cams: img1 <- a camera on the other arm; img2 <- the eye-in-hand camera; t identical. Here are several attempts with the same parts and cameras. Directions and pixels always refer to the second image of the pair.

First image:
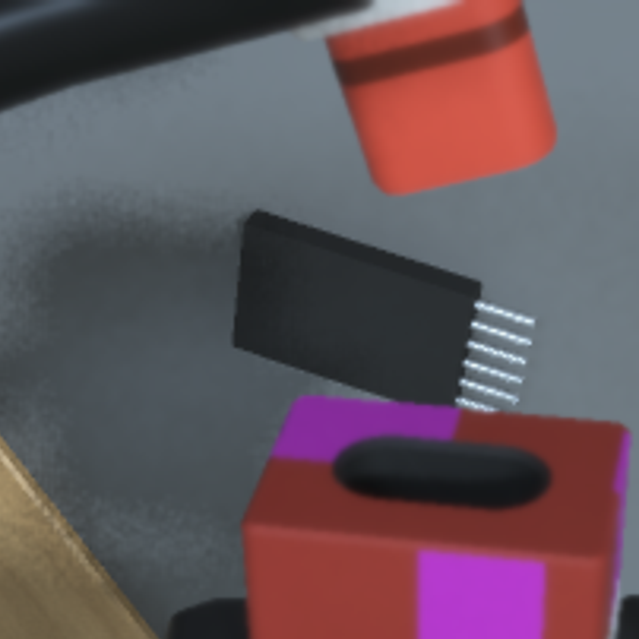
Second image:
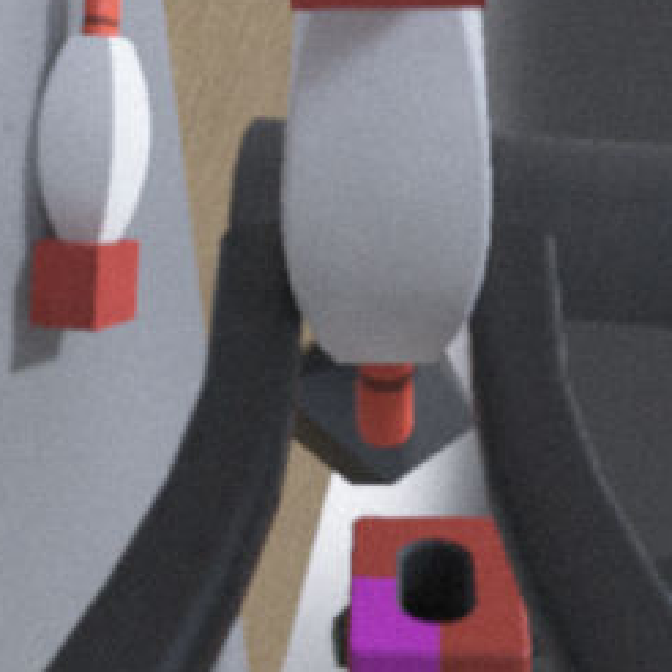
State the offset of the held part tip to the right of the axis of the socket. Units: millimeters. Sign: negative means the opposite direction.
-4.8
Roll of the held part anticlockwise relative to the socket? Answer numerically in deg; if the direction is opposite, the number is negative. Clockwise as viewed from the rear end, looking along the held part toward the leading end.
0
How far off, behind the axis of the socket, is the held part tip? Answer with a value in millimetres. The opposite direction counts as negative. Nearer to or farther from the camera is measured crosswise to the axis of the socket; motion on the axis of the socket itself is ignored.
0.5
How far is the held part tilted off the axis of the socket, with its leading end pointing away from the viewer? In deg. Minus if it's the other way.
17
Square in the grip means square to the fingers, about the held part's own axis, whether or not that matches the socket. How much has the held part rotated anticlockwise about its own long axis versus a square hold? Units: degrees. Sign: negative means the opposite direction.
0
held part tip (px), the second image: (384, 402)
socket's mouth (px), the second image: (435, 579)
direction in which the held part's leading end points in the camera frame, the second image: [0.03, 0.74, 0.67]

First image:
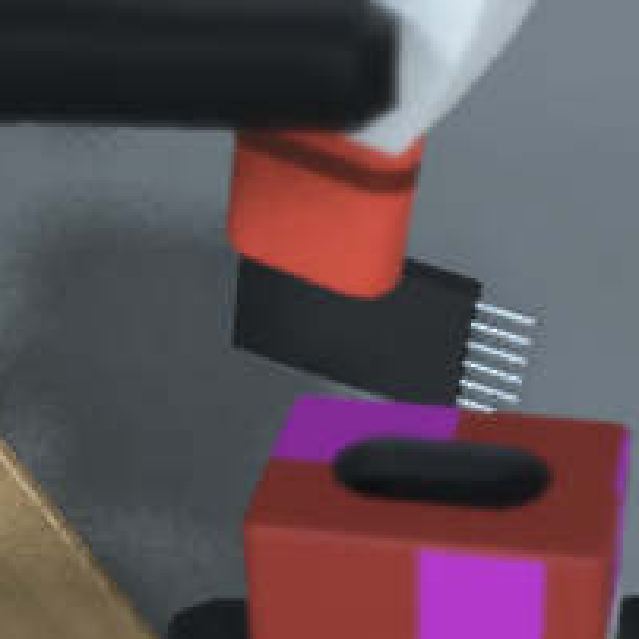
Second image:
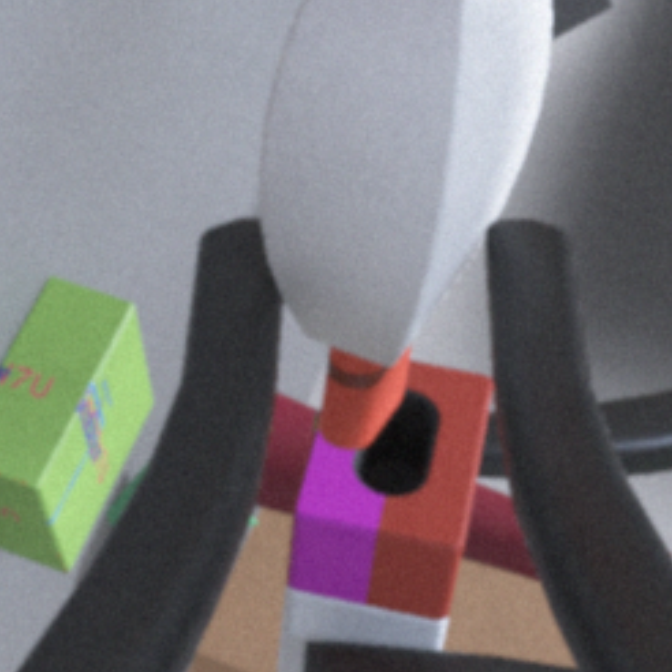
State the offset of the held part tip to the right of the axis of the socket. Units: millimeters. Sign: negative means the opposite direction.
-3.6
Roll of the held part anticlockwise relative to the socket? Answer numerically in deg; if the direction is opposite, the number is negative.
-14
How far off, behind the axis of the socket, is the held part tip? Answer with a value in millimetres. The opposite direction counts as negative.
-8.1
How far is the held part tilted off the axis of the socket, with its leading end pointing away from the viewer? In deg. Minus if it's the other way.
-10
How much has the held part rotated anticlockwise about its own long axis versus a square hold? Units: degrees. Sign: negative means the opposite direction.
-23
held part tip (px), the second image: (360, 413)
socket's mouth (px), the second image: (397, 440)
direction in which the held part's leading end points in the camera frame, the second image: [-0.11, 0.81, 0.58]
